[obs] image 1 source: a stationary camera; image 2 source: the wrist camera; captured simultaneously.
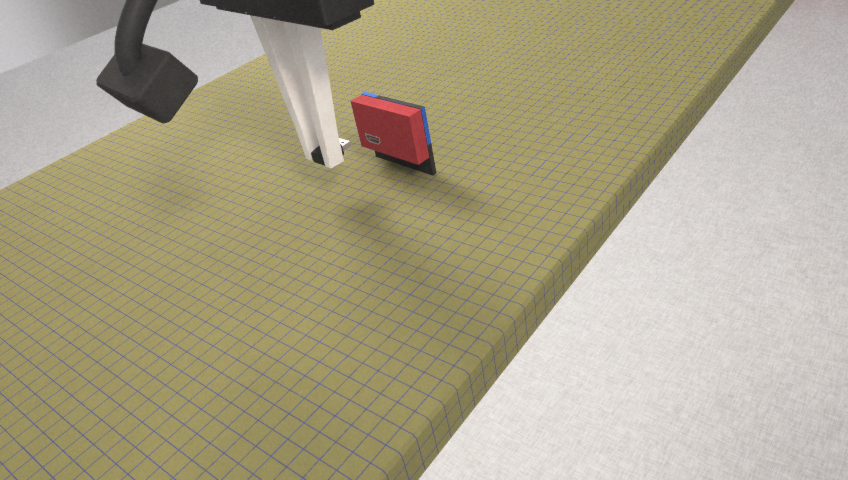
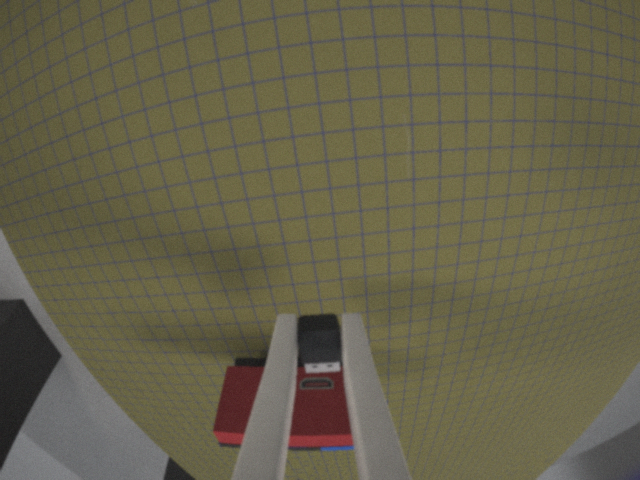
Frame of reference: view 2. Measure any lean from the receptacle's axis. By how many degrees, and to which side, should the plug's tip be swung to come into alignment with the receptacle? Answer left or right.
3 degrees, left
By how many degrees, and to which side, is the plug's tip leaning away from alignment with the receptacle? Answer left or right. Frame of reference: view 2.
3 degrees, right
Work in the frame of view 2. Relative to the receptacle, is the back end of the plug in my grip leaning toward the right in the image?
No
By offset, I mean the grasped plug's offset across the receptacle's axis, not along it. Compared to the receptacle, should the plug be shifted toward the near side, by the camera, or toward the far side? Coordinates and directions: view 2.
Toward the far side, 9.2 mm.
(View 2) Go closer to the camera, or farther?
Farther.
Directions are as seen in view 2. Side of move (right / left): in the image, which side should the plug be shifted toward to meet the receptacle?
Left
